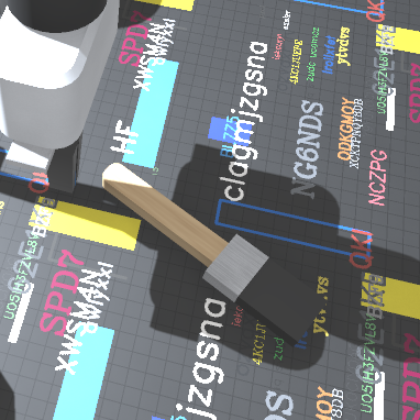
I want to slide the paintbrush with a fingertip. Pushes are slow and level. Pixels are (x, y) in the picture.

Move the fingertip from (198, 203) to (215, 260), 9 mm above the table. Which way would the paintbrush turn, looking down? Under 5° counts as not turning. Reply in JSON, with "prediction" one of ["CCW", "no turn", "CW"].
{"prediction": "CCW"}
